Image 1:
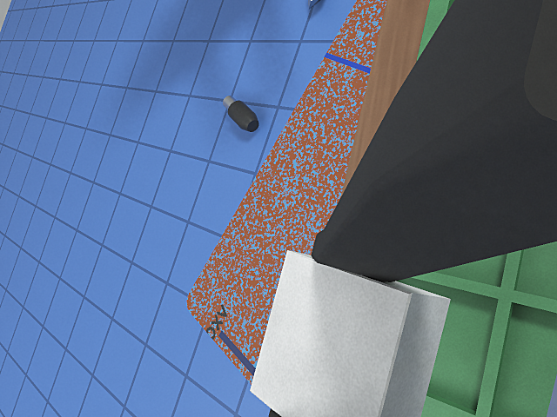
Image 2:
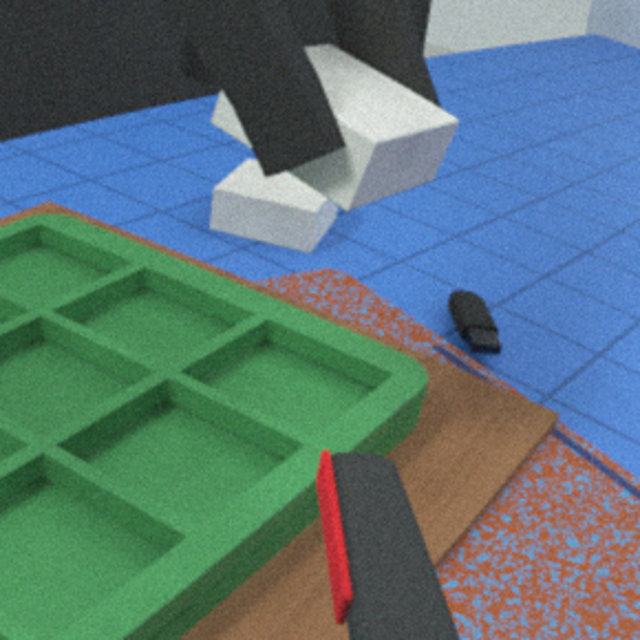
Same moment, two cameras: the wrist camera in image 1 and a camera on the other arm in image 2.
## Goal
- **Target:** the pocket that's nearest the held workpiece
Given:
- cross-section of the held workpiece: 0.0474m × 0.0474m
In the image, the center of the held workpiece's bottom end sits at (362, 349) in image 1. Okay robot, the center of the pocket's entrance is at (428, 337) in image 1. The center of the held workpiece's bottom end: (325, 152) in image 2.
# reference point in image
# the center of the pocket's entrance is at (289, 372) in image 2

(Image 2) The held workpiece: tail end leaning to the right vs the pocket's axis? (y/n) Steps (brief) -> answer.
Leading end at (325, 152)
20 mm back along its center line: (349, 89)
If it were straight, that would be at (335, 83)
The difference has a component of 15.4 px to the right
At about 3.69 px/mm, that's 15.4 / 3.69 = 4.2 mm
Its tail end leans asin(4.2 / 20) = 12° that way, so its leading end points to the left
=> yes

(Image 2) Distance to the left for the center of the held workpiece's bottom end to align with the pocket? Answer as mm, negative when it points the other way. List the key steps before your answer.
Leading end at (325, 152), pocket at (289, 372)
Gap along the axis ≈ 71.8 mm
Pushed straight in, it lands at (291, 371)
Its miss has a component of 1.8 px to the right
Scale that way ≈ 3.22 px/mm
Offset = 1.8 / 3.22 = 0.6 mm
=> 0.6

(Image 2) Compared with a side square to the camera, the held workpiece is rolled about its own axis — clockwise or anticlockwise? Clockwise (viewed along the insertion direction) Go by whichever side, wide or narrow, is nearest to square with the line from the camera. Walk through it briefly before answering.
Across its leading end, its midline runs from (263, 113) to (391, 194)
Square to the camera, that would run from (247, 121) to (402, 183)
So it's rolled about 27° clockwise
=> clockwise

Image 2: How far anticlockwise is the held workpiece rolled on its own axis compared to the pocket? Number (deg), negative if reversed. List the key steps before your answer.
Across its leading end, its midline runs from (263, 113) to (391, 194)
Matched to the pocket, that would run from (260, 113) to (393, 194)
So it's rolled about 3° clockwise
=> -3

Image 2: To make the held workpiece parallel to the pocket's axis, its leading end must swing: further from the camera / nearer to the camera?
nearer

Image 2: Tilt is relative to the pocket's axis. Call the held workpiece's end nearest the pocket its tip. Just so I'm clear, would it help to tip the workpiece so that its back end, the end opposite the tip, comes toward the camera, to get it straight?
No
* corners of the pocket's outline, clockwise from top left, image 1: (389, 272), (498, 298), (475, 415), (367, 371)
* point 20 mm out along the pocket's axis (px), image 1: (414, 339)
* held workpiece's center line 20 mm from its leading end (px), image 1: (319, 349)
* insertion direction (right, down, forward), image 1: [0.56, 0.21, 0.80]
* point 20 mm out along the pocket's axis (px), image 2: (298, 315)
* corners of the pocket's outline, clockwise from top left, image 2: (178, 371), (267, 318), (394, 373), (314, 437)
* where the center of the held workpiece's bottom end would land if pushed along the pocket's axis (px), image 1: (428, 340)
